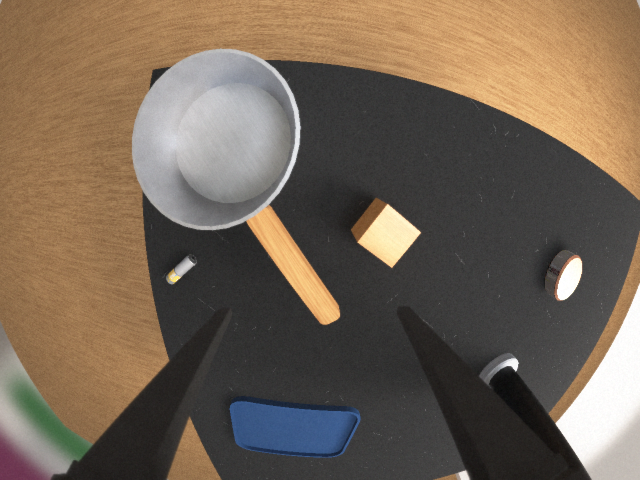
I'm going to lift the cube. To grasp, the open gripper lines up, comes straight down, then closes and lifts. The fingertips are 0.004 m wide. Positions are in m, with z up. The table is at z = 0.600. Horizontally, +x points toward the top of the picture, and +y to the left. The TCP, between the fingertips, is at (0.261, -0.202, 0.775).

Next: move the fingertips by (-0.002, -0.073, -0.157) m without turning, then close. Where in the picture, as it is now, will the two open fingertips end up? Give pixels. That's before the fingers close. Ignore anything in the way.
(348, 227) and (416, 227)

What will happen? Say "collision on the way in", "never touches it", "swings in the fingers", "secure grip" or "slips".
secure grip

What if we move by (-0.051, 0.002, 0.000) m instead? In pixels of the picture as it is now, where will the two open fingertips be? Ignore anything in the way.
(244, 384) and (378, 383)

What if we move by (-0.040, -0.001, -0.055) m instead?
(263, 316) and (369, 315)
